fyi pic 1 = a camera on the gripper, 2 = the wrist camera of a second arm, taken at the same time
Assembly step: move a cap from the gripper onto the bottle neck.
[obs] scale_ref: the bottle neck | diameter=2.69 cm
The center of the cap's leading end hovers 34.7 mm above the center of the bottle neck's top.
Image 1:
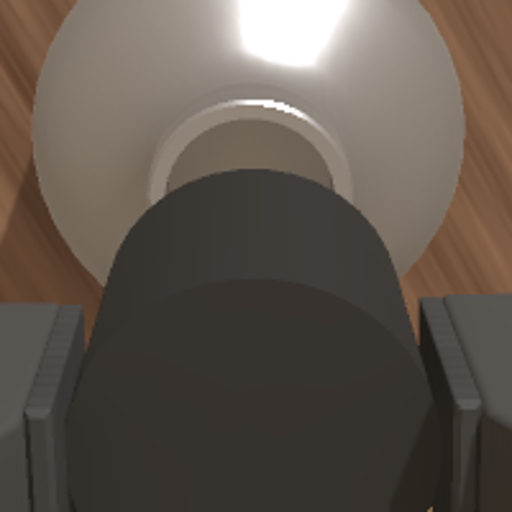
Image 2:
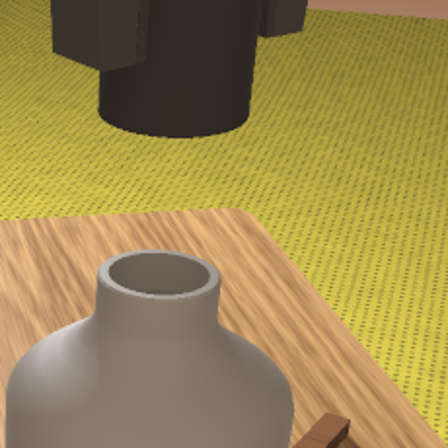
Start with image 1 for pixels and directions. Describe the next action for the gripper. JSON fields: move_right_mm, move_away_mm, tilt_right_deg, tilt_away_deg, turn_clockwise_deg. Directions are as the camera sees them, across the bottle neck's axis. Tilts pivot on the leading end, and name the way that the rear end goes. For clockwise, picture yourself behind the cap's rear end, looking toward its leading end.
{"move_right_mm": -0.1, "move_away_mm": 0.0, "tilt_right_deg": 0, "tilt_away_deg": 0, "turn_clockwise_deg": 0}
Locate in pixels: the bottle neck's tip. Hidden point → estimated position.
(250, 201)
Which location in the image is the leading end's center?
(252, 309)
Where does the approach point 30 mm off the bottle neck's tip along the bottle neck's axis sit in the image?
(251, 291)
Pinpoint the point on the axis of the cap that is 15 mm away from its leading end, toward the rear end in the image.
(253, 375)
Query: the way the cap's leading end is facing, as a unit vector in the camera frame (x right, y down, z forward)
[0.00, -0.22, 0.97]
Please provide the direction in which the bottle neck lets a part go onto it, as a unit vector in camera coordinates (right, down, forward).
[-0.01, -0.22, 0.97]
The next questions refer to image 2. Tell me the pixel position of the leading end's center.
(172, 113)
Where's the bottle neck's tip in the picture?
(159, 273)
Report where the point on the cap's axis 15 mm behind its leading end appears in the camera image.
(178, 36)
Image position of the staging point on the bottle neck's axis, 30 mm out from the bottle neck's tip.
(170, 136)
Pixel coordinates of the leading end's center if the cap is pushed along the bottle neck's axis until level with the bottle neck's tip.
(159, 273)
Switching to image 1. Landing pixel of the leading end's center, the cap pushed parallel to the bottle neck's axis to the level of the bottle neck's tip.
(250, 201)
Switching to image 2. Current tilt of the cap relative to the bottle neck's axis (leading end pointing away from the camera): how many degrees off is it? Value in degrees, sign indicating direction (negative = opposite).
0
